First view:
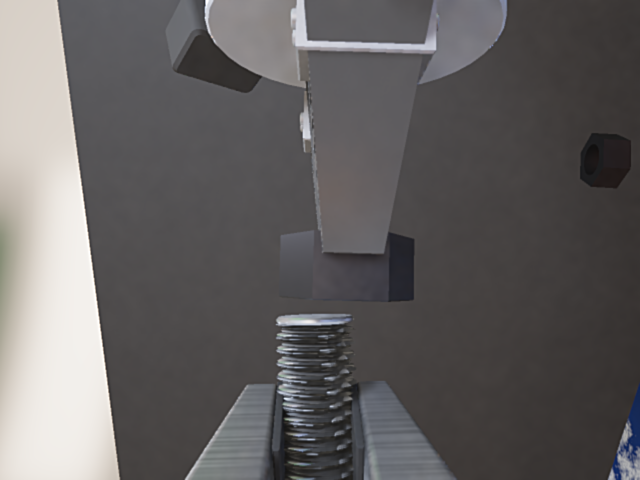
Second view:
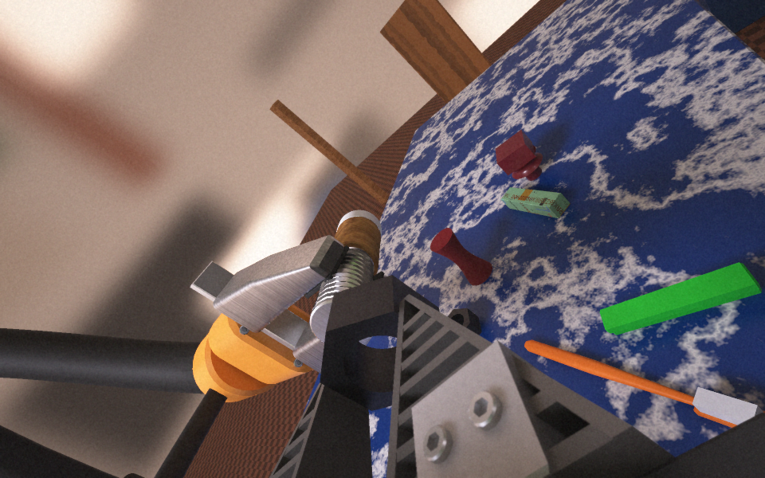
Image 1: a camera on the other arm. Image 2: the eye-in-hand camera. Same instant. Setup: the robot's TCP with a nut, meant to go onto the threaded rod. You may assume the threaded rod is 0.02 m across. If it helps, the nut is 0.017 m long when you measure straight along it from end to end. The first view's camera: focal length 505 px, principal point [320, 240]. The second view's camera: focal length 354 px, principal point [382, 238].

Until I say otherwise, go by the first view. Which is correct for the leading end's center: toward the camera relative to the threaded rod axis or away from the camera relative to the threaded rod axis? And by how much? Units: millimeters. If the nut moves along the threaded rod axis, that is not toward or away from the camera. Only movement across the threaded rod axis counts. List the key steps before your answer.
The first view: leading end at [346, 298], threaded rod at [315, 315]
The second view: leading end at [381, 323], threaded rod at [338, 325]
Let g be the gap along the axis, d the offset away from the first view's camera, and s the offset to the right in the first view
s ≈ 8.2 mm
In the first view it looks 4.4 mm out along the axis: 1.0 g + 0.05 d = 4.4
In the second view it looks -3.1 mm out along the axis: 0.63 g - 0.69 d + 0.37 s = -3.1
Solving: g = 3.8 mm, d = 12.3 mm
So: away, 12.3 mm
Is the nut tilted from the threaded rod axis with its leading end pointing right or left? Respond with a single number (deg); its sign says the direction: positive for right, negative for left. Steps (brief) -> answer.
Leading end at [346, 298]
10 mm back along its center line: [347, 262]
If it were straight, that would be at [345, 262]
The difference has a component of 1.8 px right
At about 3.63 px/mm, that's 1.8 / 3.63 = 0.5 mm
Its rear end leans asin(0.5 / 10) = 3° that way, so its leading end points left
So: -3
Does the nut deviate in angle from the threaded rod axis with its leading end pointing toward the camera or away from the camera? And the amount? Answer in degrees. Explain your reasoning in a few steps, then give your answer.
If it were straight, the nut would be seen about 89° from end-on
It's seen about 88° from end-on
Its rear end leans 89 - 88 = 1° toward the camera, so its leading end points away from the camera
So: away, 1 degree
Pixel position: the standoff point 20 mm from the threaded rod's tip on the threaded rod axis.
[313, 236]
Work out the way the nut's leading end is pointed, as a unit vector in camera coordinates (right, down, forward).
[-0.03, 1.00, -0.08]
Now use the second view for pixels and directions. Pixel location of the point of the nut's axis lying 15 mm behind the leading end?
[381, 359]
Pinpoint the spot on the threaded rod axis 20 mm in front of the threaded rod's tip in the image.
[328, 370]
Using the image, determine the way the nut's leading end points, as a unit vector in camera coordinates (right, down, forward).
[0.00, -0.45, 0.89]
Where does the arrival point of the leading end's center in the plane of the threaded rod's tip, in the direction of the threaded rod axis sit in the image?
[382, 316]
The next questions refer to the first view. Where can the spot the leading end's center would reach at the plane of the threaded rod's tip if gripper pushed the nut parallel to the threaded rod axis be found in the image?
[346, 312]
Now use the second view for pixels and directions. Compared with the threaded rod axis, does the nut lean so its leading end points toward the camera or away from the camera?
toward
